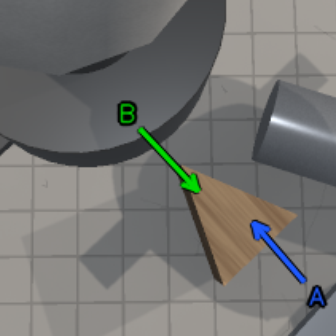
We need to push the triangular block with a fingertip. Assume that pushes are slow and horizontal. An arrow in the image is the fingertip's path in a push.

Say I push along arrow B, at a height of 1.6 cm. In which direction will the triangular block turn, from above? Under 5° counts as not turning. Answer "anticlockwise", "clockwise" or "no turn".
no turn
